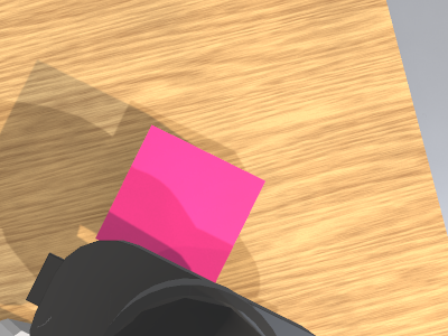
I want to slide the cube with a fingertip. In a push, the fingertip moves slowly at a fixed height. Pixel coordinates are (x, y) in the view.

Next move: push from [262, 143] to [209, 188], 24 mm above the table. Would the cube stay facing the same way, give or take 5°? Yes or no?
Yes
